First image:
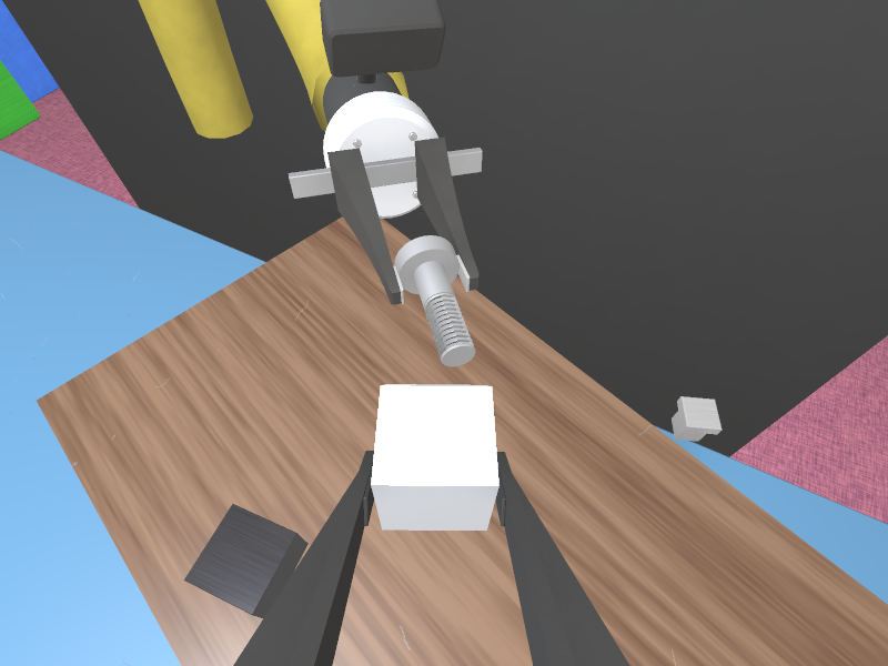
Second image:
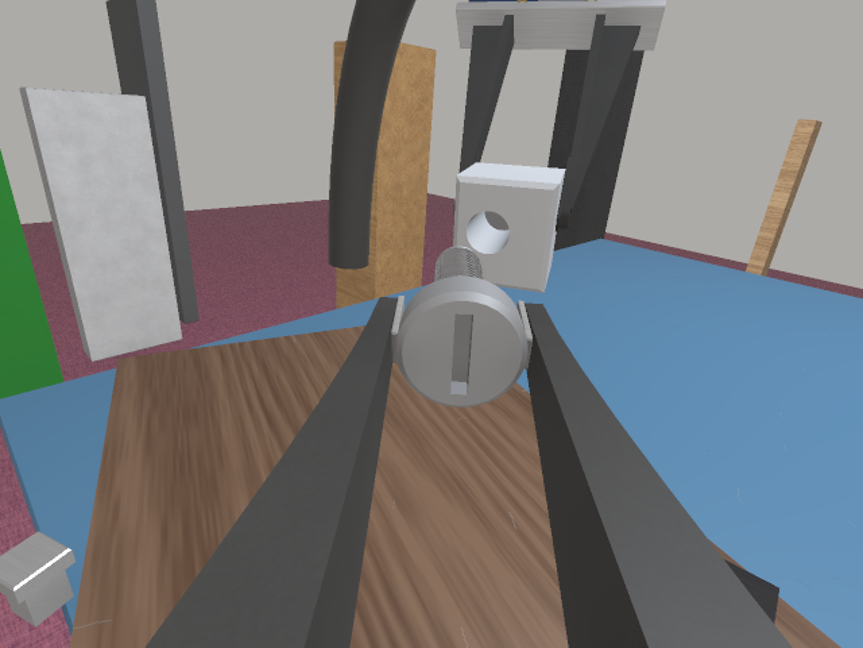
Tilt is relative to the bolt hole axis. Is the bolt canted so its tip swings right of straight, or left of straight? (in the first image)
Right

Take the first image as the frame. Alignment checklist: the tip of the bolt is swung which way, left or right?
right

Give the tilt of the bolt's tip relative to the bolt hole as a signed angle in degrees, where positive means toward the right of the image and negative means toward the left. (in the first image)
+15°

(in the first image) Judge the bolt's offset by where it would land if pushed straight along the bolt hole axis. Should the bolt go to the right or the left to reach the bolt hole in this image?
The left

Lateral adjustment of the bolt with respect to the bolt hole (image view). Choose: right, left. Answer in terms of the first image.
Left

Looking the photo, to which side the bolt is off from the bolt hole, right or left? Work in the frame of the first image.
Right

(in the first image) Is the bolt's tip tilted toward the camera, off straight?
No.

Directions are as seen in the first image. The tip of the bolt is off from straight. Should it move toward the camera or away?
toward

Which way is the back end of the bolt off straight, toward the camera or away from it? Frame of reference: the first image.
Toward the camera, by 2°.

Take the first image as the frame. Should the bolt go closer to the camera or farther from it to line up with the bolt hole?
Closer

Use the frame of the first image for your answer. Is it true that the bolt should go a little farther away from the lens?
No
